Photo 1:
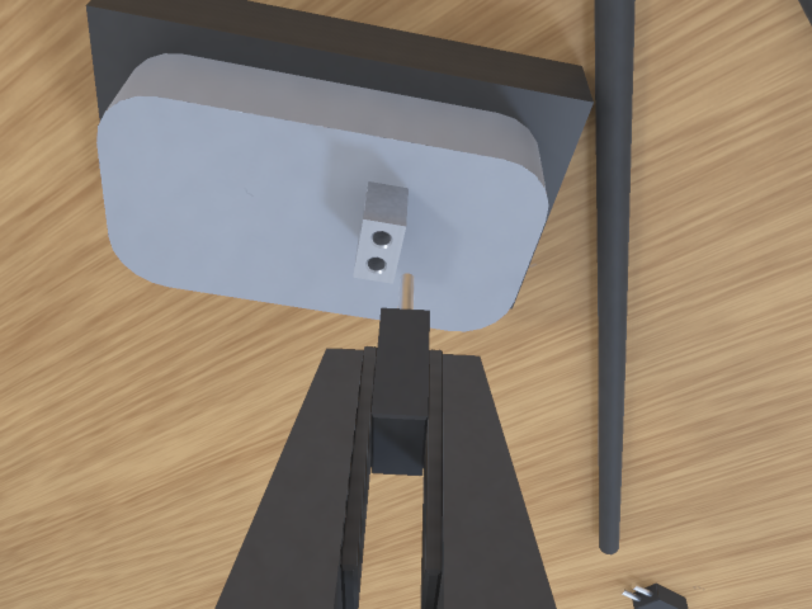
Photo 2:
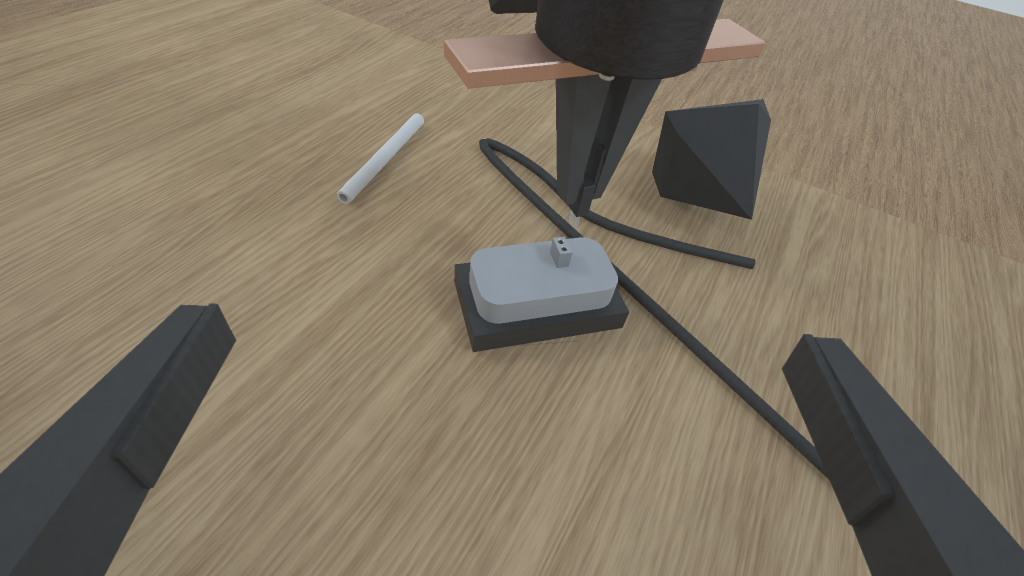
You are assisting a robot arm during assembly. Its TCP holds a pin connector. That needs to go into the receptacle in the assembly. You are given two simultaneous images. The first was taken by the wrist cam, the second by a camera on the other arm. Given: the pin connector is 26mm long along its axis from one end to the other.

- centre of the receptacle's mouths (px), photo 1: (378, 252)
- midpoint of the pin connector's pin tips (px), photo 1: (406, 292)
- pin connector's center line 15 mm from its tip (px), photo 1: (402, 374)
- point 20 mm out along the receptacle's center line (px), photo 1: (368, 349)
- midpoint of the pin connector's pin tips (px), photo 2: (572, 223)
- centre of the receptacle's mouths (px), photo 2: (562, 245)
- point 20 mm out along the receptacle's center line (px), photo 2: (570, 213)
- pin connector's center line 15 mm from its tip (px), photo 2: (579, 198)
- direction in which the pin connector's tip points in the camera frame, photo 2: [-0.10, 0.66, 0.74]
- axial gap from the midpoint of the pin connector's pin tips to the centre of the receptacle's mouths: 11.0 mm
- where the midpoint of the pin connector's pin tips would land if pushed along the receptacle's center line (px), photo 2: (568, 240)
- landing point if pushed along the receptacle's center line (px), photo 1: (409, 242)
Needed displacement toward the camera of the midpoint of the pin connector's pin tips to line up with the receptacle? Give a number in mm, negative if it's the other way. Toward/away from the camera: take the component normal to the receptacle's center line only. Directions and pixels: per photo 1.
-2.4
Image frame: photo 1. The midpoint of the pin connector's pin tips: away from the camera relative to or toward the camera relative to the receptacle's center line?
toward
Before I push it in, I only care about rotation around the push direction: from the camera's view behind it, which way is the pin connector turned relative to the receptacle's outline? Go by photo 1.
Counterclockwise
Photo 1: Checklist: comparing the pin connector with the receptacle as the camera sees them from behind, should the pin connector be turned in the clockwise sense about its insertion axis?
Yes
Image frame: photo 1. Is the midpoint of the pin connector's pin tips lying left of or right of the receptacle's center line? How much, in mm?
4.5 mm right
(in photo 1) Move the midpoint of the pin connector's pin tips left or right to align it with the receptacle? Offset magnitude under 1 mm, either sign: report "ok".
left
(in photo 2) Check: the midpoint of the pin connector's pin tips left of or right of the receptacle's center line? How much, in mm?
2.3 mm right
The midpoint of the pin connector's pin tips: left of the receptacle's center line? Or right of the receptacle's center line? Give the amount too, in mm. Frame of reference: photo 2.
2.3 mm right
